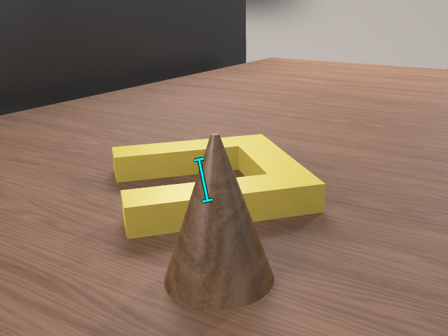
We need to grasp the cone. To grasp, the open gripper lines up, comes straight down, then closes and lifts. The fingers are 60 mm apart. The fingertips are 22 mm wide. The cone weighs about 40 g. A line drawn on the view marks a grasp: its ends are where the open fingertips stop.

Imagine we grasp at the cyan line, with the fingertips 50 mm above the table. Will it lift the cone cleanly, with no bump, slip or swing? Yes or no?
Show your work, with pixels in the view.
Open fingertips: (199, 159) and (207, 200)
Way in: clear.
The fingers overlap it by 26 mm from their tips.
Width at the pads: 19 mm
Once gripped, the pads press on it about 20° from head-on.
Weight: about 40 g
Center of mass: (218, 242), 2 mm horizontally from the middle of where it's gripped
The pads can hold that.
Answer: Yes
